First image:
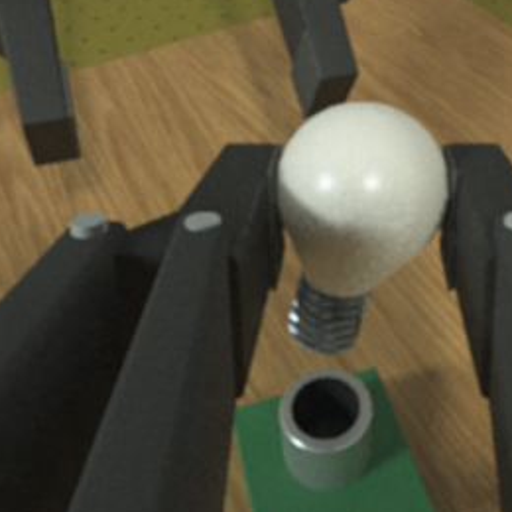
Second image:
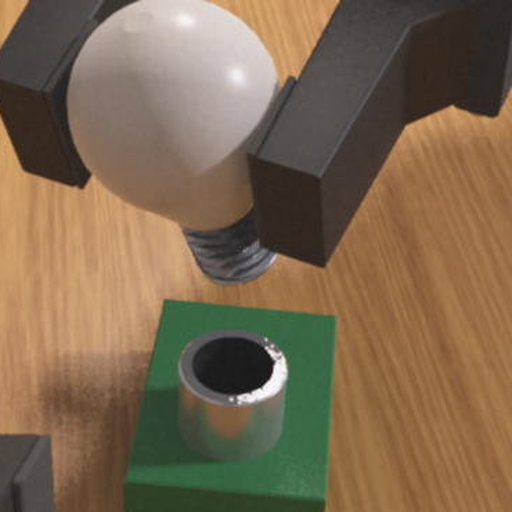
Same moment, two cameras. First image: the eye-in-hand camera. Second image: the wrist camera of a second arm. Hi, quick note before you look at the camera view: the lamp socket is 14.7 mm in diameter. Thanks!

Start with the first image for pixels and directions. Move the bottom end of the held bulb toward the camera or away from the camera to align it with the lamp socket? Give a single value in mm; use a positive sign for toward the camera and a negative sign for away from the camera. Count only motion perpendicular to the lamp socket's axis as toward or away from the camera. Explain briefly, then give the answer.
The first image: lower end at (321, 332), lamp socket at (325, 407)
The second image: lower end at (239, 255), lamp socket at (233, 365)
Let g be the gap along the axis, d the offset away from the first image's camera, and s the offset to the right in the first image
s ≈ 0.0 mm
In the first image it looks 13.1 mm out along the axis: 0.54 g + 0.84 d = 13.1
In the second image it looks 17.8 mm out along the axis: 0.71 g - 0.67 d + 0.21 s = 17.8
Solving: g = 24.8 mm, d = -0.3 mm
=> -0.3
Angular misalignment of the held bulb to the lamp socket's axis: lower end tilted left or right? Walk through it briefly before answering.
Lower end at (321, 332)
30 mm back along its center line: (359, 196)
If it were straight, that would be at (316, 217)
The difference has a component of 45.8 px right
At about 5.81 px/mm, that's 45.8 / 5.81 = 7.9 mm
Its upper end leans asin(7.9 / 30) = 15° that way, so its lower end points left
=> Left
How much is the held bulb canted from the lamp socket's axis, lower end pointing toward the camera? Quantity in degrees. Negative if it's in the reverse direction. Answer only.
14
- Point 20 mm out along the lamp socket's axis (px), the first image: (322, 347)
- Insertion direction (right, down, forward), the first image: [0.00, 0.82, 0.57]
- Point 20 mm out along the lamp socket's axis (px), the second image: (237, 279)
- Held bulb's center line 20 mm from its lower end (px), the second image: (201, 167)
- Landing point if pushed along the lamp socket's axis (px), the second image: (234, 364)
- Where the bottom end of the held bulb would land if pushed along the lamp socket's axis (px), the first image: (325, 408)
